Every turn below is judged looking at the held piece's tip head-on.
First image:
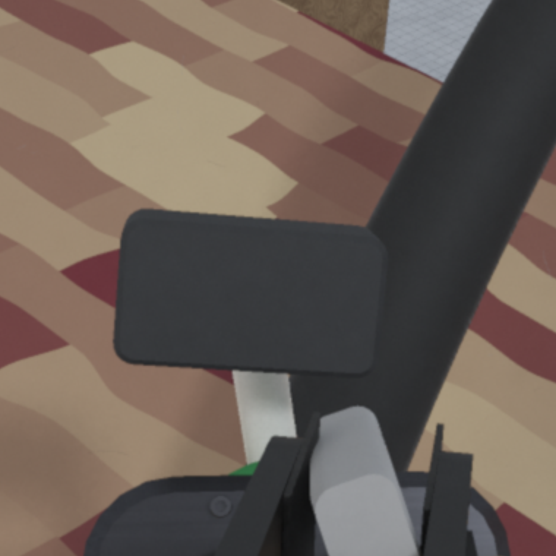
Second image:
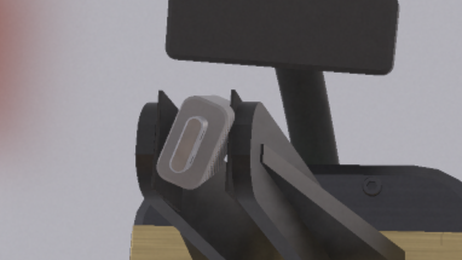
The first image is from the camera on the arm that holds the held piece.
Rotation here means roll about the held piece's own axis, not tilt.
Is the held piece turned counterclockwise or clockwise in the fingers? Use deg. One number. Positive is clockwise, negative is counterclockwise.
+23

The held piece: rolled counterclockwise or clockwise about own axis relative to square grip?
clockwise
